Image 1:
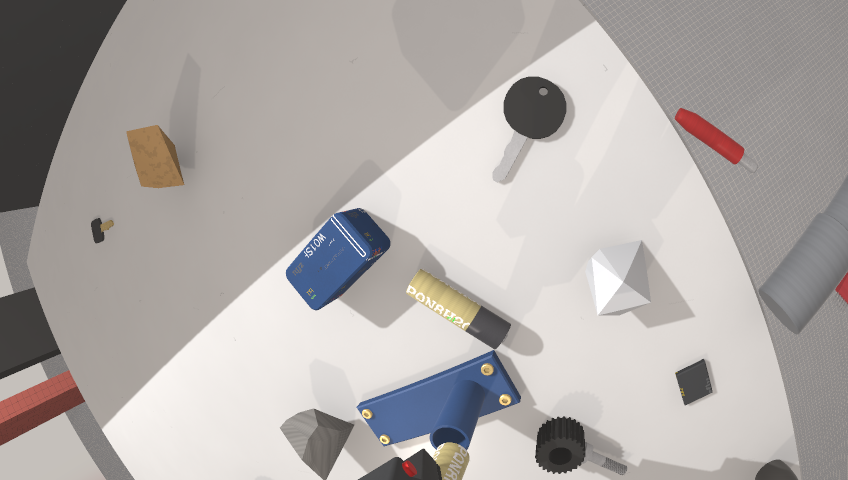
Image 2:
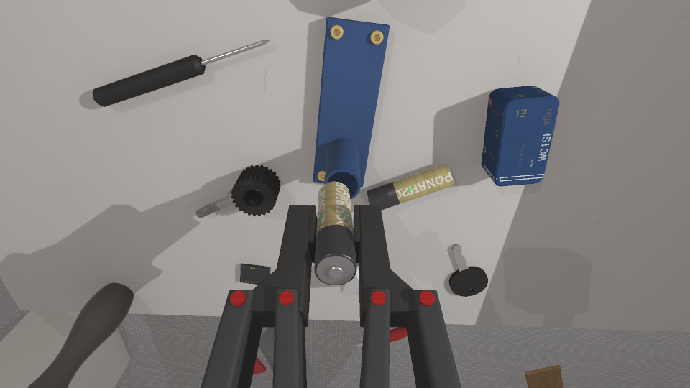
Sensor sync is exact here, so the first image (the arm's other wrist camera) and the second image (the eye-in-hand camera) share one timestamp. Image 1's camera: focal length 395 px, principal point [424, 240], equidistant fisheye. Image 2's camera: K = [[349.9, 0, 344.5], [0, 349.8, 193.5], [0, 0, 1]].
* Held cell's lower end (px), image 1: [452, 455]
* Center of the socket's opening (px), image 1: [449, 440]
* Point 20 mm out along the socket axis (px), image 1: [436, 471]
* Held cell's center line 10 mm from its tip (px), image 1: [446, 470]
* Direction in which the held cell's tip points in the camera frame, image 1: [0.32, -0.14, 0.94]
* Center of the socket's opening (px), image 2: [342, 185]
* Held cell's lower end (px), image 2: [334, 194]
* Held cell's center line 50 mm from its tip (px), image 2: [335, 270]
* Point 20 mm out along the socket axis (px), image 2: [342, 208]
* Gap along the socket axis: 6.3 mm
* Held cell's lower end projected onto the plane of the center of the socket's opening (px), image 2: [334, 187]
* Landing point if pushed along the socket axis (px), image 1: [456, 446]

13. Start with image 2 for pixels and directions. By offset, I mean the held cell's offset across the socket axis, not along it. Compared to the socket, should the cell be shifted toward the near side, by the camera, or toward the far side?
Toward the near side, 1.3 mm.

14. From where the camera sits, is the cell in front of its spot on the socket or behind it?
behind

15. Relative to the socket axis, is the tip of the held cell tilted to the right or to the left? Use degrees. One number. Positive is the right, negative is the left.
-2

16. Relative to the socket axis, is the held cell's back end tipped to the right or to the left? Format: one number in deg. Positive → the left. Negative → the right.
-2
